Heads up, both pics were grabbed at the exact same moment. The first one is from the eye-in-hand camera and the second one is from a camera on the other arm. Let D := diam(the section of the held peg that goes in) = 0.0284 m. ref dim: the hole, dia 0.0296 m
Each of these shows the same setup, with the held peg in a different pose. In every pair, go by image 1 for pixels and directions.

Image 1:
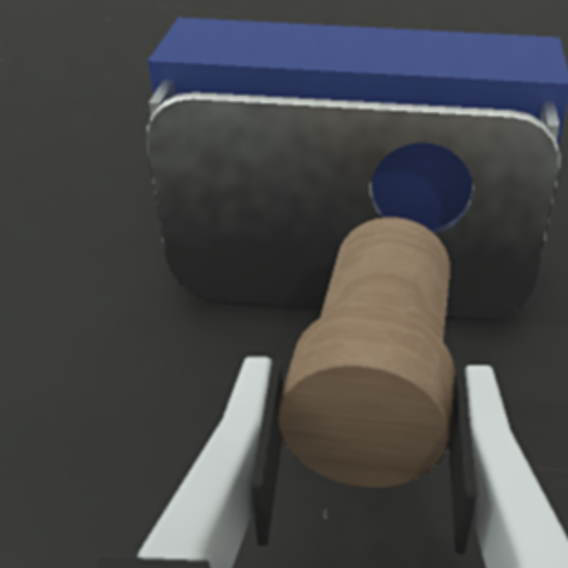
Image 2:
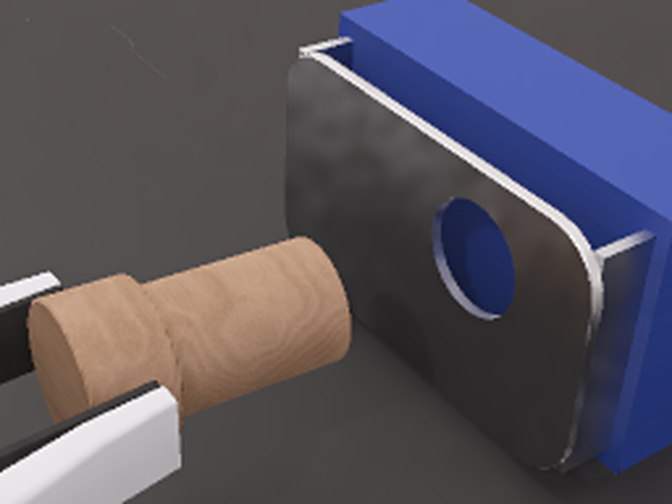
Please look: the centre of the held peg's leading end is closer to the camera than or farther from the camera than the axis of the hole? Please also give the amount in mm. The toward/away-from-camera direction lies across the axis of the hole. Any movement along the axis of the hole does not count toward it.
0 mm
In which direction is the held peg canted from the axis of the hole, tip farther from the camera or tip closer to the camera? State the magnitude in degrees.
Farther, 1°
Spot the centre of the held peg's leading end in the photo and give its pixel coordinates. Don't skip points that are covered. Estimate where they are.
(393, 267)
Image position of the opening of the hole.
(421, 190)
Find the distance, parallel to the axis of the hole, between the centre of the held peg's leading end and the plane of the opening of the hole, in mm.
40 mm

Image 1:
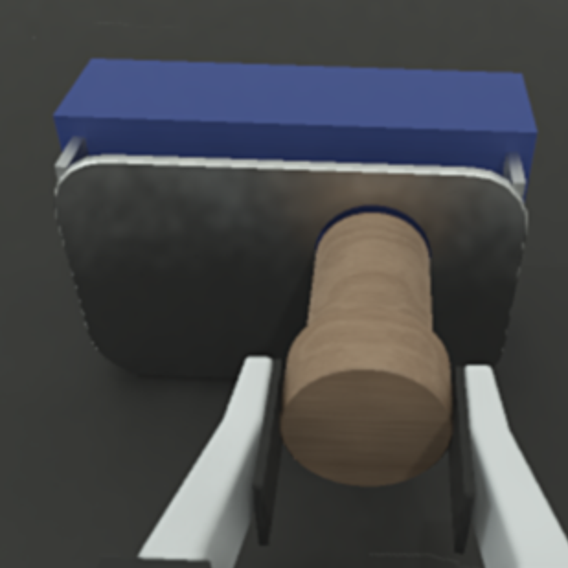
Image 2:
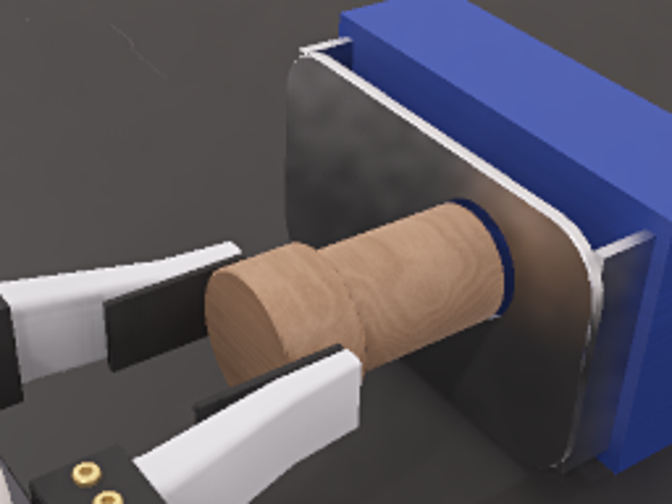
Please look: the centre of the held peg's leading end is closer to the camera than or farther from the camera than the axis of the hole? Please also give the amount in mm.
0 mm
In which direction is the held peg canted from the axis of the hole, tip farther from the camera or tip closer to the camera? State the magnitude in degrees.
0°
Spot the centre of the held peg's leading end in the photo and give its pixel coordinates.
(372, 262)
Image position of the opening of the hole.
(372, 255)
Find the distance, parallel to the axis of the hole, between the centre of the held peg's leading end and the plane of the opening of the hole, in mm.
3 mm

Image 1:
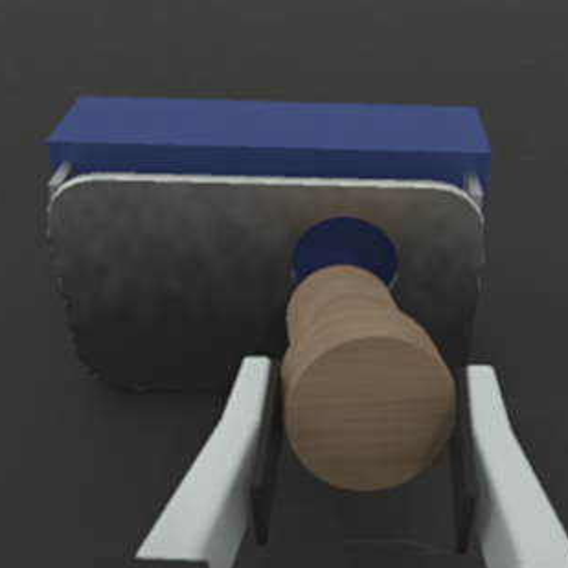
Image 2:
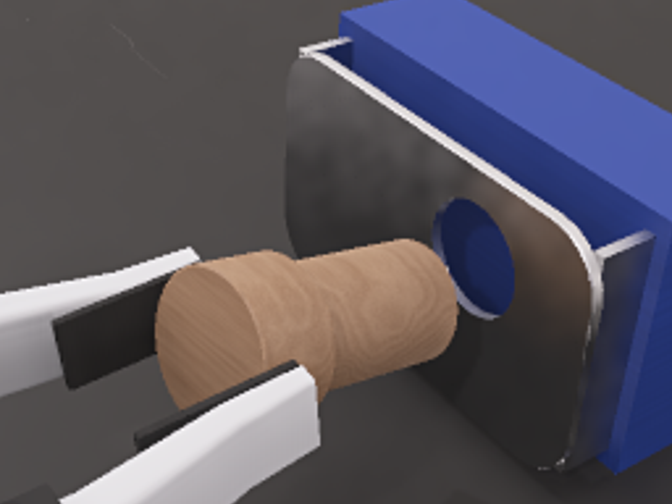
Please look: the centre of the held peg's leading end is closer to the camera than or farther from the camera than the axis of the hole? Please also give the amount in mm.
Farther, 6 mm
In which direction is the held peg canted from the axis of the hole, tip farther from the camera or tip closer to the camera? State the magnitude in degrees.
Farther, 14°
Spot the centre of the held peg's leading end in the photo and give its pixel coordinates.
(341, 318)
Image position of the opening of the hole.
(344, 266)
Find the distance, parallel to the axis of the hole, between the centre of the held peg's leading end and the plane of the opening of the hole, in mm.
17 mm
